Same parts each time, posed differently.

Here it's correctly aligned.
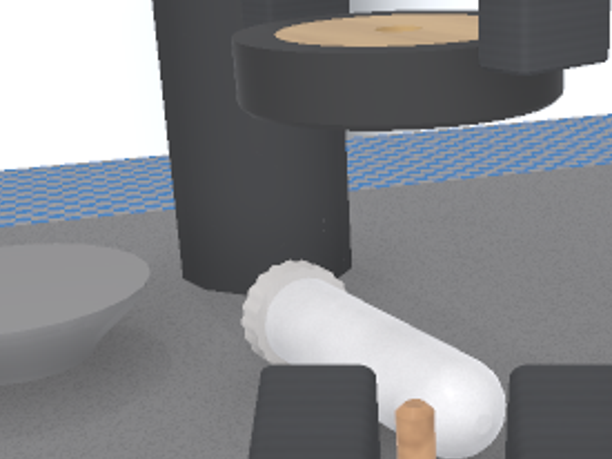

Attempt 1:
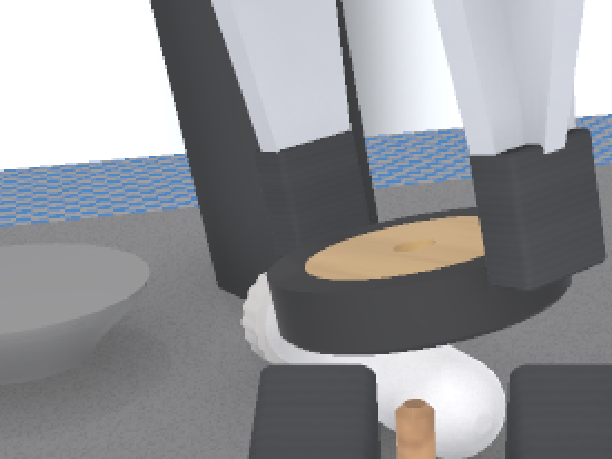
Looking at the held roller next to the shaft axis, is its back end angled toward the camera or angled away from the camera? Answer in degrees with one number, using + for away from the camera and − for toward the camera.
3.8
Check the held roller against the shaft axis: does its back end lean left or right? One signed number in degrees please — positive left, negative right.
8.1
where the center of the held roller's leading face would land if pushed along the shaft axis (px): [429, 396]
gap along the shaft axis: 1.5 cm

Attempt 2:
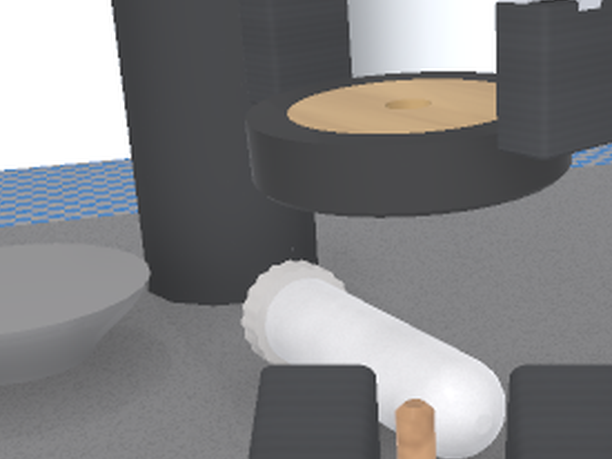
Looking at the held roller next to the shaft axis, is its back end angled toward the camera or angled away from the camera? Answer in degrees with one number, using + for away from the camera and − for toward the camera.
-2.0
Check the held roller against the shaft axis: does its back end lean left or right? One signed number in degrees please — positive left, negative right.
1.3
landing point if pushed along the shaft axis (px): [422, 405]
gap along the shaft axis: 3.6 cm

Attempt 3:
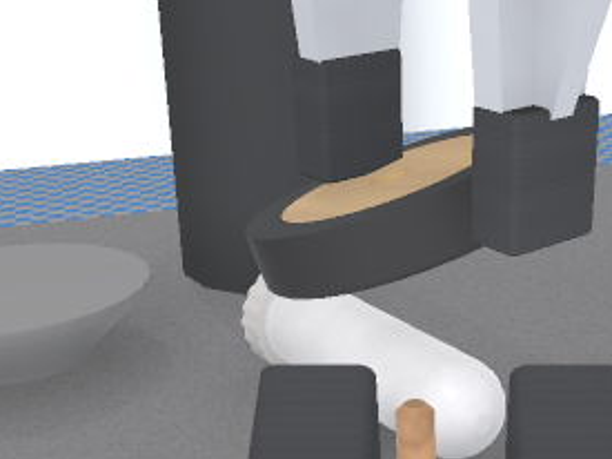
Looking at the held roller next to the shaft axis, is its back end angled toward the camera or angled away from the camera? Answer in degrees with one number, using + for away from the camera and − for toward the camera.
2.5
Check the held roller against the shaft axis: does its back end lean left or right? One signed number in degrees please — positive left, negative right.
17.0
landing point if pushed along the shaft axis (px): [417, 397]
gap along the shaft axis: 2.5 cm

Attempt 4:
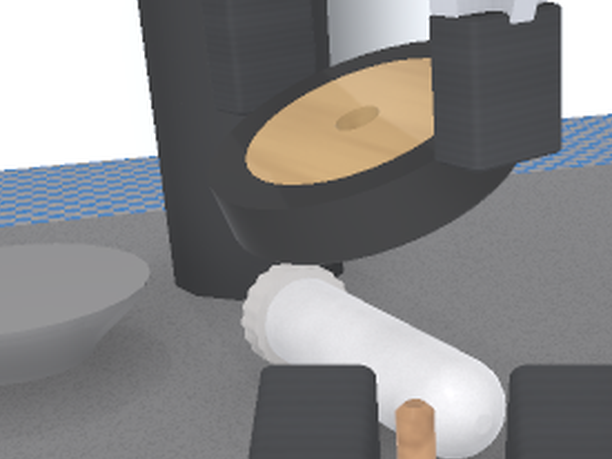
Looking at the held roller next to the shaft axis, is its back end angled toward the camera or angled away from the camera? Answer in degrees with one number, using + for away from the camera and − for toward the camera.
-13.4
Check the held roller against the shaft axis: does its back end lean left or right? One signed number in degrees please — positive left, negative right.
16.9
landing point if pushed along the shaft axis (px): [391, 401]
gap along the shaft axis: 3.5 cm

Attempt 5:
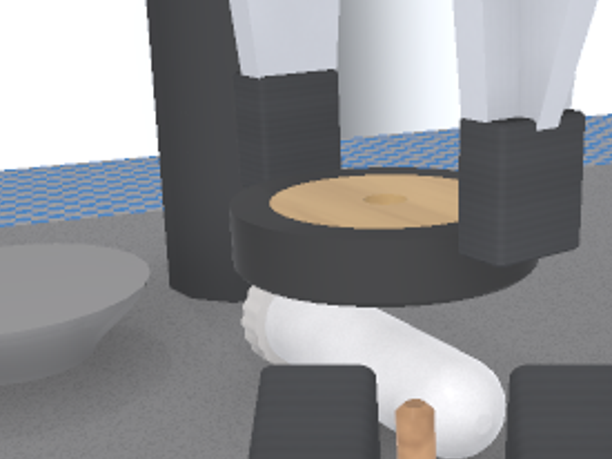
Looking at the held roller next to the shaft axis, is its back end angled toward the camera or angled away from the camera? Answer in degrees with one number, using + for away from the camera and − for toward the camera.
1.3
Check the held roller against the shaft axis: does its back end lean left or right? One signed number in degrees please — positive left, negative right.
-1.6
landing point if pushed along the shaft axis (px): [394, 401]
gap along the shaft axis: 2.2 cm

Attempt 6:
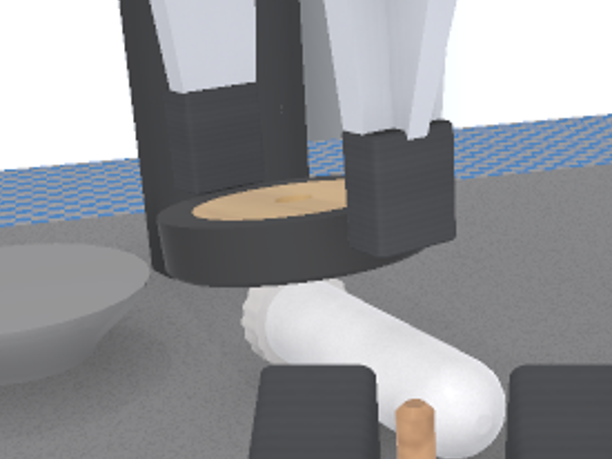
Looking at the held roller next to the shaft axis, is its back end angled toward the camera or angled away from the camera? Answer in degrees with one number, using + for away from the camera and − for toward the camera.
5.1
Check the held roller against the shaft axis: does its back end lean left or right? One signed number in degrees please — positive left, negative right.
3.8
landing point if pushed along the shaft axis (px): [309, 349]
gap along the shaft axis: 1.7 cm

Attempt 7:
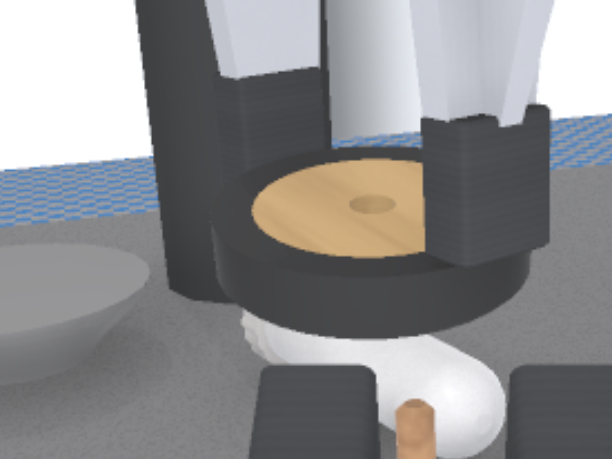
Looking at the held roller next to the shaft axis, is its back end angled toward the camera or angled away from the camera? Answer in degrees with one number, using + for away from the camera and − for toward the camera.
-8.9
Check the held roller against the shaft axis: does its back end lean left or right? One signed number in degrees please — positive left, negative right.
-1.3
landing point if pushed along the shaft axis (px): [382, 414]
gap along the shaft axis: 2.3 cm
